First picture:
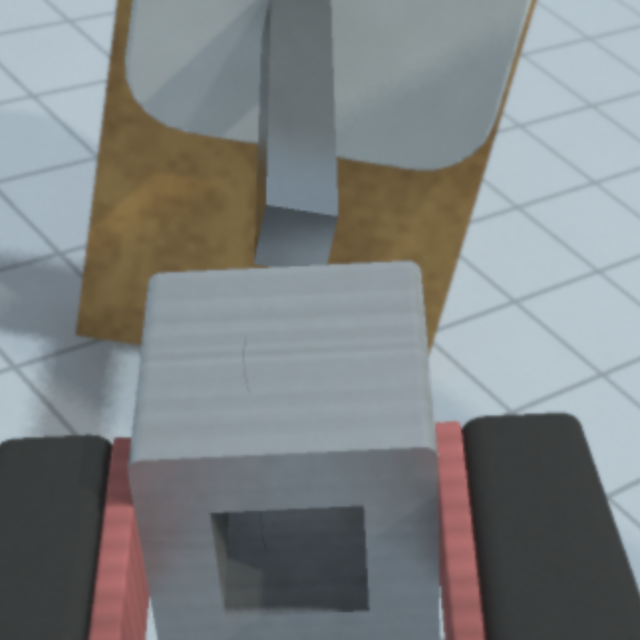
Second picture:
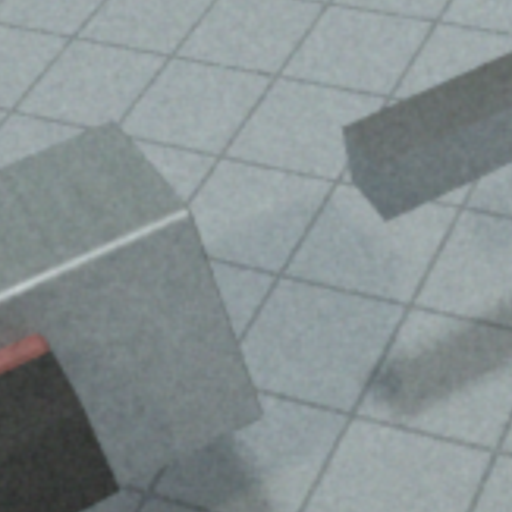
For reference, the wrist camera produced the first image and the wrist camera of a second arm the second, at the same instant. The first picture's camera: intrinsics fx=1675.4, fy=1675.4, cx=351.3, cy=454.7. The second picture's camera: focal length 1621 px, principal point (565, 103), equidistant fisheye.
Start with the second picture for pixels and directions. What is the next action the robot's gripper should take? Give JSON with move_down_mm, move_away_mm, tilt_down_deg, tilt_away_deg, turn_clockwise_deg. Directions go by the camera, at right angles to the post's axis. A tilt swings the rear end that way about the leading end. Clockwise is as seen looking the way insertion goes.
{"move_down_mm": -0.6, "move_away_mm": -0.7, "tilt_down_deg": 0, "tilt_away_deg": 0, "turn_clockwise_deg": 14}
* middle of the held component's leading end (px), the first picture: (292, 370)
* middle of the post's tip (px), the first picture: (295, 240)
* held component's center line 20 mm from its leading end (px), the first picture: (292, 552)
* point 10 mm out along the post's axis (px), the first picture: (295, 311)
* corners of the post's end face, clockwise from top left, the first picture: (266, 204), (338, 216), (324, 274), (253, 264)
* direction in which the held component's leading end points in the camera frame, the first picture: [-0.02, -0.67, 0.74]
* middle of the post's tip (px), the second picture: (363, 174)
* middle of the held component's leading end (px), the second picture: (186, 264)
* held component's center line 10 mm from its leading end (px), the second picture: (75, 316)
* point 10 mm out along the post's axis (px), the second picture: (256, 224)
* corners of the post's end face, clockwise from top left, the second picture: (341, 127), (376, 168), (385, 222), (351, 181)
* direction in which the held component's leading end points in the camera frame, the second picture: [0.83, -0.39, 0.39]
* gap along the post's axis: 17 mm
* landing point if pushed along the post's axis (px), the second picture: (364, 182)
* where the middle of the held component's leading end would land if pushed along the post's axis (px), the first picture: (292, 249)
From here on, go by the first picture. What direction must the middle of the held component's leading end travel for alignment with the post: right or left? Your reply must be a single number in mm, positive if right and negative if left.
0
